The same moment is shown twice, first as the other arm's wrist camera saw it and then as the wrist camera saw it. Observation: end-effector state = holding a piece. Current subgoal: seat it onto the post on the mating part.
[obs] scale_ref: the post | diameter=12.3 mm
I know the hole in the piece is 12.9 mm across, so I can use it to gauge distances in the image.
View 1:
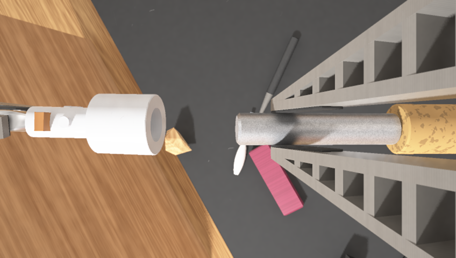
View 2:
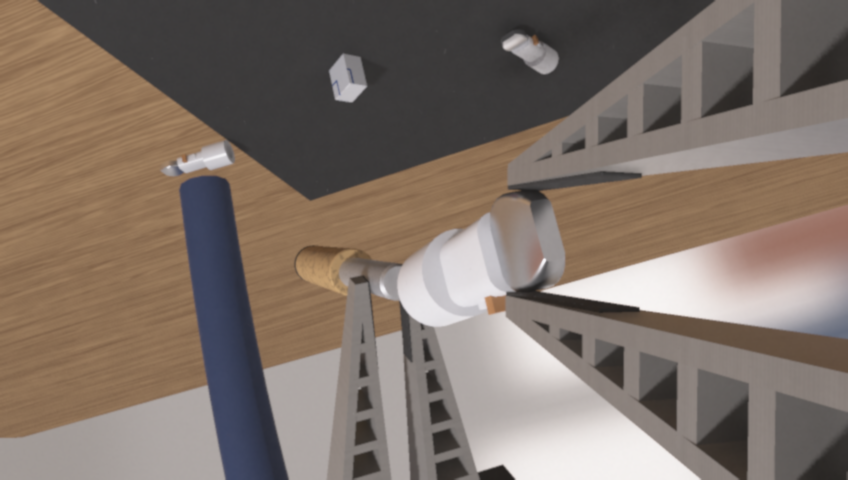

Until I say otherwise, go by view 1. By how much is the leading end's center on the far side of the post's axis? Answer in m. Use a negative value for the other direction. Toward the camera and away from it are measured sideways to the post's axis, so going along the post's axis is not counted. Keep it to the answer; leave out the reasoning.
0.0004

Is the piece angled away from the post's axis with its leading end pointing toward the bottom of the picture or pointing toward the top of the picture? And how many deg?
1.4° down

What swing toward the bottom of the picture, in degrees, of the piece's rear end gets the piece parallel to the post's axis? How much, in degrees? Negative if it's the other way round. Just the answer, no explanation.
1.4

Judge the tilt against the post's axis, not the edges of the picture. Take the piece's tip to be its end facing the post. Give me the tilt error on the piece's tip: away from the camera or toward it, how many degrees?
Toward the camera, 13.6°

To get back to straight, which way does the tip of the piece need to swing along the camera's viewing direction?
Away from the camera
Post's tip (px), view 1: [236, 128]
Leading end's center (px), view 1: [156, 124]
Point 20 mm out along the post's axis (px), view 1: [184, 128]
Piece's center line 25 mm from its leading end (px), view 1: [94, 123]
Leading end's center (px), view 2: [435, 286]
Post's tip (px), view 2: [398, 282]
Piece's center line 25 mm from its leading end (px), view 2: [468, 270]
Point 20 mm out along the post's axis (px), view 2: [418, 286]
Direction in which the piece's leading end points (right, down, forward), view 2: [-0.31, 0.23, 0.92]
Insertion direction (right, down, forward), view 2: [-0.33, -0.01, 0.94]
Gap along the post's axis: 0.0303 m
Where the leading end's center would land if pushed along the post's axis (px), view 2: [403, 280]
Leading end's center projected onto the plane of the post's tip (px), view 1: [236, 124]
